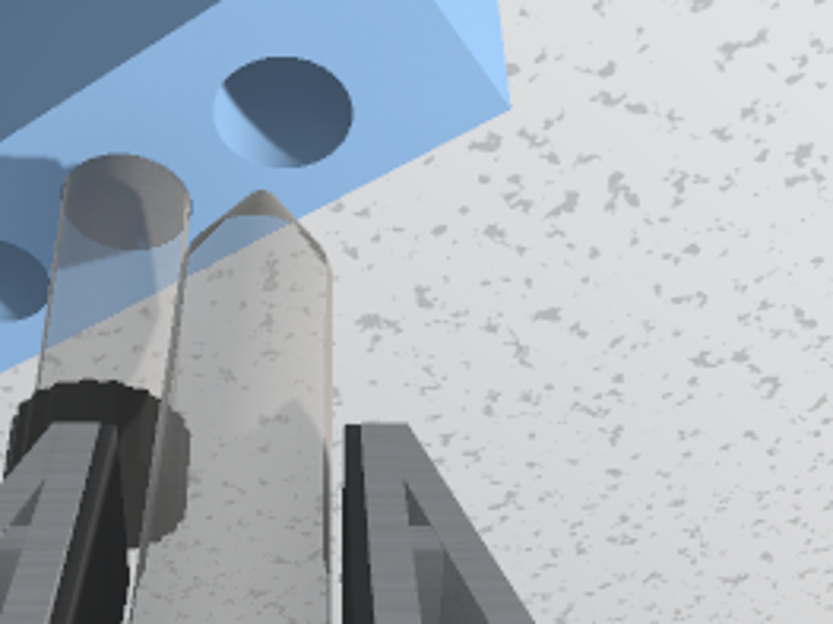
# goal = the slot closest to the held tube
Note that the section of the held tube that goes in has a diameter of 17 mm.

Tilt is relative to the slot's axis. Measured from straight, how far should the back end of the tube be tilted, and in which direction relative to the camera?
12°, away from the camera

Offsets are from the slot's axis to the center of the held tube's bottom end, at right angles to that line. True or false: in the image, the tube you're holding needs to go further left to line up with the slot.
False
